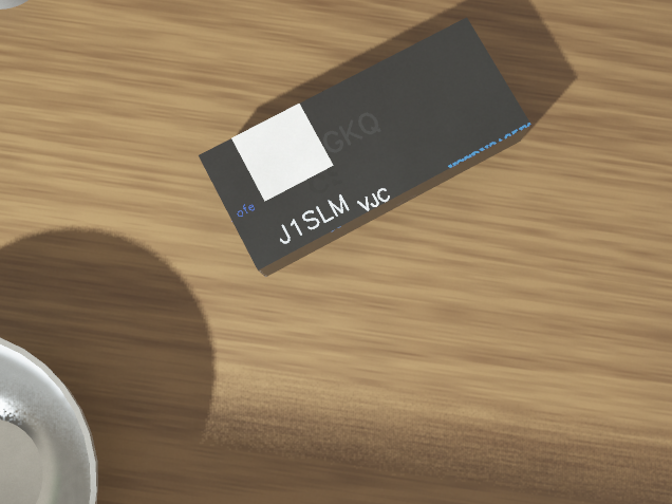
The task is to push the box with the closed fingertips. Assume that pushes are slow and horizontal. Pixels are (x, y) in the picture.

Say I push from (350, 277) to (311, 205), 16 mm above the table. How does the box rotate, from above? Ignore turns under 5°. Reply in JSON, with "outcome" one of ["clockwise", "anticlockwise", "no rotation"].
{"outcome": "clockwise"}
